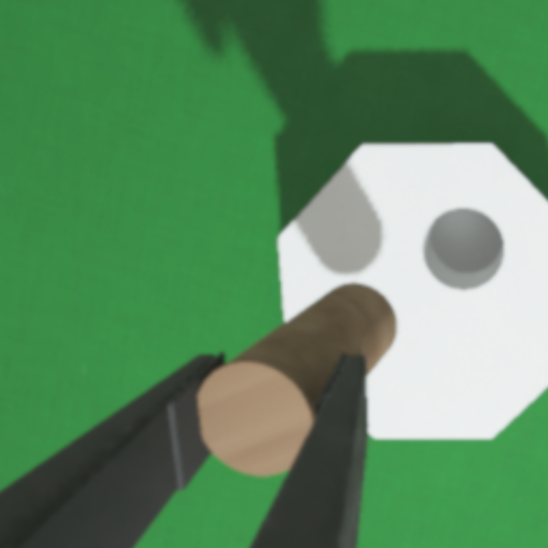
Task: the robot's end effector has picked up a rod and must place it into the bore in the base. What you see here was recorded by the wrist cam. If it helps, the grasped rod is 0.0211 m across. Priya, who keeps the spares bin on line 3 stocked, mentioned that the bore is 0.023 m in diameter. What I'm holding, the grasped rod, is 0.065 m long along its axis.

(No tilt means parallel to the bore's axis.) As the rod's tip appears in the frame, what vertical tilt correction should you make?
Tip tilted down

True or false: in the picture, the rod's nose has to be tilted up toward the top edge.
False

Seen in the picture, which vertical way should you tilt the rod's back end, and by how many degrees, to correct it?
Up, 3°

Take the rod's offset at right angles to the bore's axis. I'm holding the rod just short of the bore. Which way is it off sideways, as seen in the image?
Left.

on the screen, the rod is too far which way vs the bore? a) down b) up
a

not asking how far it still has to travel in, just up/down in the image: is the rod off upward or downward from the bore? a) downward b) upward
a

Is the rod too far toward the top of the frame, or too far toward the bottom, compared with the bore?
Too far toward the bottom

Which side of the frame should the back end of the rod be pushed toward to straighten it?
Right
